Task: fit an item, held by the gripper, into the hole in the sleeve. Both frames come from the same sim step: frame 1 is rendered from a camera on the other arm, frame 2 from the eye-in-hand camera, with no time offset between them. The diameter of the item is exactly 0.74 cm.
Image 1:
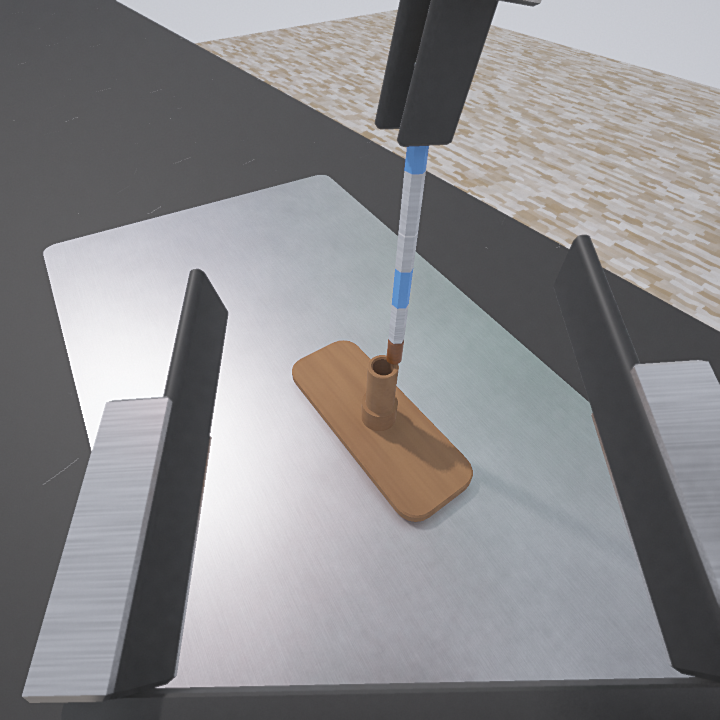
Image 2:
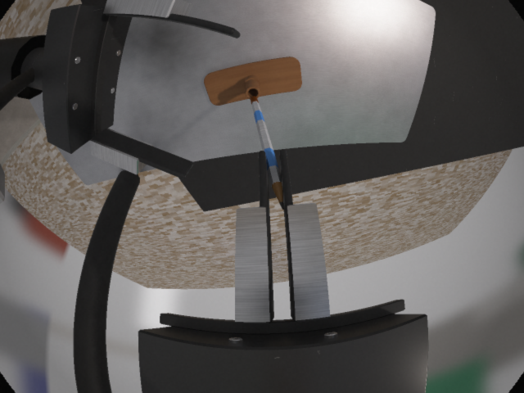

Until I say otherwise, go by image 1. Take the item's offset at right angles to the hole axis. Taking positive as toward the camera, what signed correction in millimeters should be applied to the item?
+3.9 mm
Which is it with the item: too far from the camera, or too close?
Too far from the camera, 3.9 mm.
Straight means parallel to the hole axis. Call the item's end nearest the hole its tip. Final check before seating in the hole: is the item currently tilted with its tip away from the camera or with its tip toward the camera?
It is tilted with its tip 5.1° toward the camera.
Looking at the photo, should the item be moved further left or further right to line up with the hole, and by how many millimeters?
Further left, 4.7 mm
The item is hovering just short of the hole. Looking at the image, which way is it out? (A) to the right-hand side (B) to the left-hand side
A
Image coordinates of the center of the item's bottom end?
[393, 360]
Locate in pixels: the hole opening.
[383, 366]
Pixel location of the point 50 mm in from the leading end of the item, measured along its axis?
[404, 270]
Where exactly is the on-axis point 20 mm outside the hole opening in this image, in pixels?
[386, 336]
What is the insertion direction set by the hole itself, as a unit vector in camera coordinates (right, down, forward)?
[-0.02, 0.66, 0.75]
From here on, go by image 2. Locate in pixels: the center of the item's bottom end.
[253, 98]
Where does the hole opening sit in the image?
[252, 93]
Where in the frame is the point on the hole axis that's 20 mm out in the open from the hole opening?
[253, 100]
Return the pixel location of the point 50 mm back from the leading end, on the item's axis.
[260, 122]
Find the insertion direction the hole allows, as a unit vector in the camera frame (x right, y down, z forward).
[-0.07, -0.76, 0.64]
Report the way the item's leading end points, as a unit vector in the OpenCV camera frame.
[-0.14, -0.79, 0.60]
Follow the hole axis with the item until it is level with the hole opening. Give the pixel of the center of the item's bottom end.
[253, 98]
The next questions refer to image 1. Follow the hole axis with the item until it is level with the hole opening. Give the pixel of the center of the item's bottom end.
[393, 361]
